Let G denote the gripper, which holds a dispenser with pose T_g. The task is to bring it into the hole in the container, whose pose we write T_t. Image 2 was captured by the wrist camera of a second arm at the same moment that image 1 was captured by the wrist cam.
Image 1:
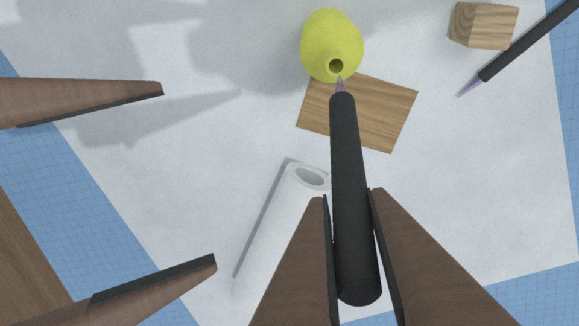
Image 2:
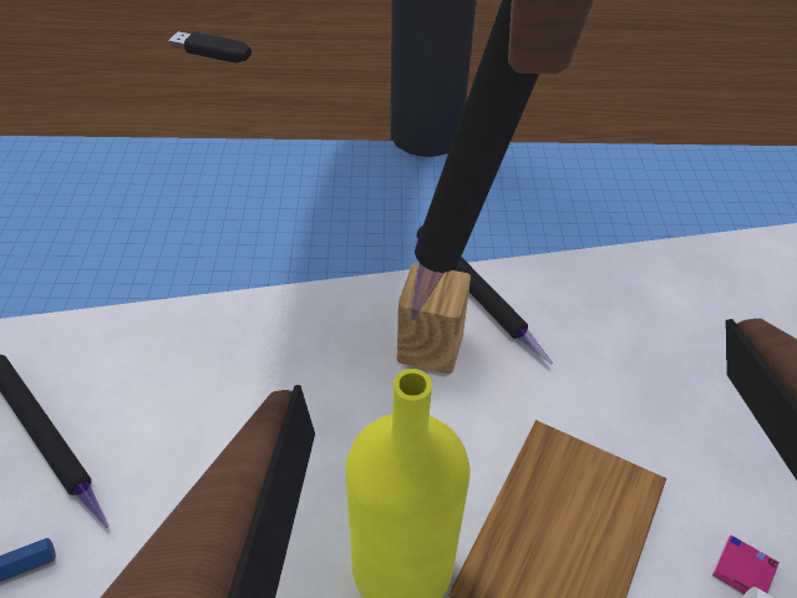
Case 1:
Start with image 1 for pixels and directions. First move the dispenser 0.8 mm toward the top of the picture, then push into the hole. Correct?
Not yet. That move goes the wrong way. Tilt the dispenser's tail end 11.8° toward the top of the picture, pivoting on its tip. Shift the dispenser 0.8 mm toward the bottom of the picture. Then slide it straight in.
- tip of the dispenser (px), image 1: (339, 76)
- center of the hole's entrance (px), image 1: (336, 65)
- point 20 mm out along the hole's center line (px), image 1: (338, 76)
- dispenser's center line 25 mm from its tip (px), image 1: (342, 108)
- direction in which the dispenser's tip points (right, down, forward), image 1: [0.06, -0.61, 0.79]
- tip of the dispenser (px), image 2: (412, 318)
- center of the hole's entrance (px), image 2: (412, 384)
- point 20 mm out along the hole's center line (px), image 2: (415, 331)
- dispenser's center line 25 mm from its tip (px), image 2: (442, 241)
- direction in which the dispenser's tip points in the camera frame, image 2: [-0.22, 0.60, 0.77]
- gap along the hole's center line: 24.7 mm
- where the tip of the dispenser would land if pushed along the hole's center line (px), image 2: (409, 384)
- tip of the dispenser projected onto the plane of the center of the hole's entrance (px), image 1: (335, 64)
